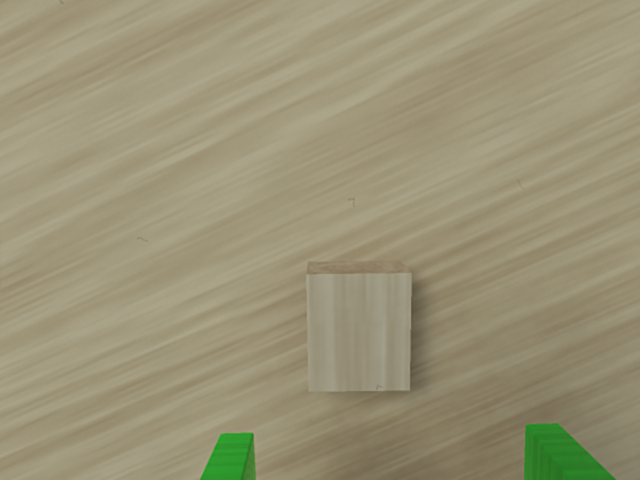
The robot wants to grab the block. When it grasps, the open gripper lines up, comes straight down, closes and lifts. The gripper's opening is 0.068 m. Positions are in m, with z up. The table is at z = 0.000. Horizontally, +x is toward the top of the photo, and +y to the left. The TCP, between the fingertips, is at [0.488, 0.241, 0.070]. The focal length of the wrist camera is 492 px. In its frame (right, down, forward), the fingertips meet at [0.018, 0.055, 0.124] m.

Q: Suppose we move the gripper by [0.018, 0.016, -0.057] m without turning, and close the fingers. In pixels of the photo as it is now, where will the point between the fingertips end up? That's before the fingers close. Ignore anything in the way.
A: [323, 317]

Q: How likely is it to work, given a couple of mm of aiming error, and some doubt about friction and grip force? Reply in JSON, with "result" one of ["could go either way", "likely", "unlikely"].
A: {"result": "likely"}
